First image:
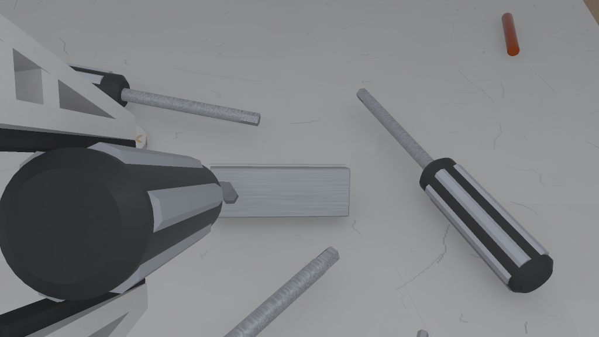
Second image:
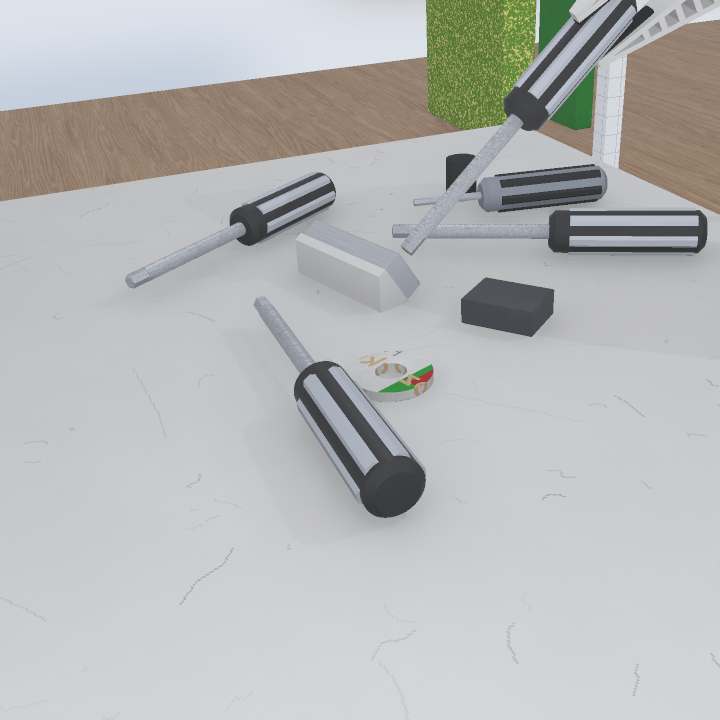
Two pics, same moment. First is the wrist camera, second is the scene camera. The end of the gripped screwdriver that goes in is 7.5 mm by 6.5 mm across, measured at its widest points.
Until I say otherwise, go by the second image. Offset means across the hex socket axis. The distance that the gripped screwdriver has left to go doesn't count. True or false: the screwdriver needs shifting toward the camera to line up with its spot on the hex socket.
False

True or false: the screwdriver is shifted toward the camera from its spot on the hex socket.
True

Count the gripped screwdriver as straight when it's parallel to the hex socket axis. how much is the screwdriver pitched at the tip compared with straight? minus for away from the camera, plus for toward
-10.6°

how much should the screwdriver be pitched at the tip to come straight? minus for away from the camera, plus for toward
+10.6°

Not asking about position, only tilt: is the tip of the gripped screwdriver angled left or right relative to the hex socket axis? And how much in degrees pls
0.6° left

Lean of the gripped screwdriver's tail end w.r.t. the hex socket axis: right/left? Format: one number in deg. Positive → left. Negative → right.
-0.6
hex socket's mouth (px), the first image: (230, 196)
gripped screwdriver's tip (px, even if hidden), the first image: (225, 189)
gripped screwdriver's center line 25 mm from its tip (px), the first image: (217, 191)
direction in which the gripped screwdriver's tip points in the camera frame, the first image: [-0.01, 0.00, 1.00]
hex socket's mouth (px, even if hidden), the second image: (399, 264)
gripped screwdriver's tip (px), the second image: (405, 250)
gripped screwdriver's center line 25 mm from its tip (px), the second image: (440, 210)
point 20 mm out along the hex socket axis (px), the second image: (424, 233)
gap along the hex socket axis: 6.1 mm
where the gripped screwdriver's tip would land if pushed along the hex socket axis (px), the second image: (397, 260)
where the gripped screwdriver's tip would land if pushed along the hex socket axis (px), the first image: (225, 187)

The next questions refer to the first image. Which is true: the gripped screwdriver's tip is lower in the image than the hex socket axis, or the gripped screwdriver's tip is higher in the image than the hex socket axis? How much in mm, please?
4.2 mm higher

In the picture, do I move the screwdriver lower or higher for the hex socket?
Move it lower in the picture.
